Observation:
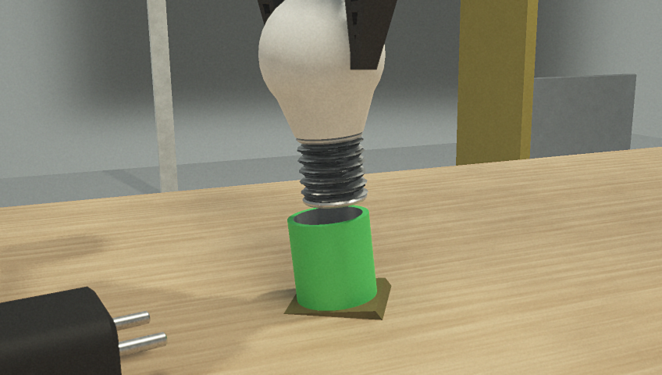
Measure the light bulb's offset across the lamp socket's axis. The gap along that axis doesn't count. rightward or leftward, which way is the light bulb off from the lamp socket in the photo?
rightward
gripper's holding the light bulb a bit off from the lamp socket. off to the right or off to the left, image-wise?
to the right
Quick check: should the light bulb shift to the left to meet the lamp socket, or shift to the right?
It should shift to the left.
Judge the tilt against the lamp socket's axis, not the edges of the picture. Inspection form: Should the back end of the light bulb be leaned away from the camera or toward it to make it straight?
The back end should be leaned 2° away from the camera.
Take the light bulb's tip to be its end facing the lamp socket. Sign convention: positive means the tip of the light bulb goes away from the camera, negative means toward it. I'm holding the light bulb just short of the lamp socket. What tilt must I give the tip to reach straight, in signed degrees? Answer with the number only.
-2
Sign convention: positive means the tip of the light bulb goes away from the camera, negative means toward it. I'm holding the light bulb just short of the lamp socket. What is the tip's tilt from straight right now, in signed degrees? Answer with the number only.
2
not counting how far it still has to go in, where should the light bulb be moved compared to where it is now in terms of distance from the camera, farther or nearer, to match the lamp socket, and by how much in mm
farther, 3.3 mm
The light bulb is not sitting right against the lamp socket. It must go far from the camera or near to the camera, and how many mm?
Far from the camera, by 3.3 mm.
